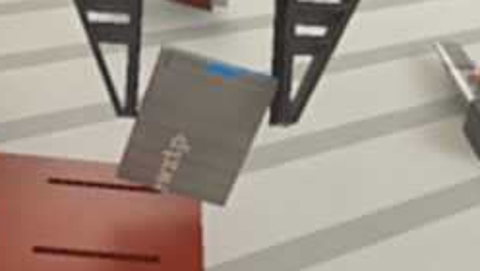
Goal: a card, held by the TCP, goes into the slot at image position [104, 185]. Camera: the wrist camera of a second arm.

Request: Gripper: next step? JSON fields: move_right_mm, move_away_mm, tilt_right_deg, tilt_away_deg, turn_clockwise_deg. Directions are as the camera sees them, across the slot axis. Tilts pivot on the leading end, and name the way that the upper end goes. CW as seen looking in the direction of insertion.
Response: {"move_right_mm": -14.0, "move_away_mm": 5.3, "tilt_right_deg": -12, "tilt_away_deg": 4, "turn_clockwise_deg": 0}
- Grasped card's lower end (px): x=170, y=190
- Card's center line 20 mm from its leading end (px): x=201, y=113
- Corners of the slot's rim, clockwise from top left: x=48, y=177, x=161, y=187, x=160, y=194, x=46, y=183
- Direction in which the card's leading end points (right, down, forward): [-0.34, 0.79, 0.51]
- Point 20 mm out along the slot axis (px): x=111, y=103
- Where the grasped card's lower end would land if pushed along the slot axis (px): x=168, y=205
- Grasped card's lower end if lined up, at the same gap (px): x=105, y=171
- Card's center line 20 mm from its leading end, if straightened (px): x=180, y=106
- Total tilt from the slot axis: 13°
